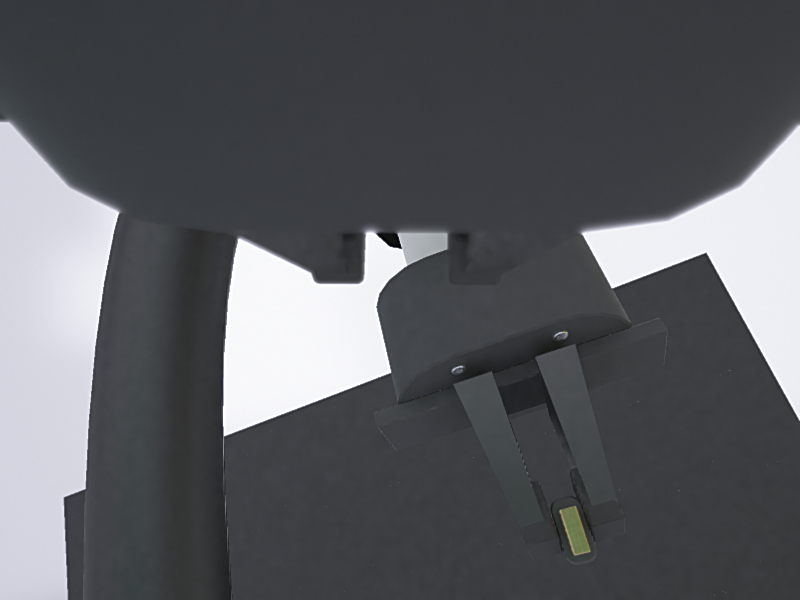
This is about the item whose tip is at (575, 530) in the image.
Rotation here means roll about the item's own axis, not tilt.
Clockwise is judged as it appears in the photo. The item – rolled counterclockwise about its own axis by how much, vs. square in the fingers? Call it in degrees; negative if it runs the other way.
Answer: -2

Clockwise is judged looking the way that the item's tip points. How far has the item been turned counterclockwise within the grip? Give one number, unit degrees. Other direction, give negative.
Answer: 2
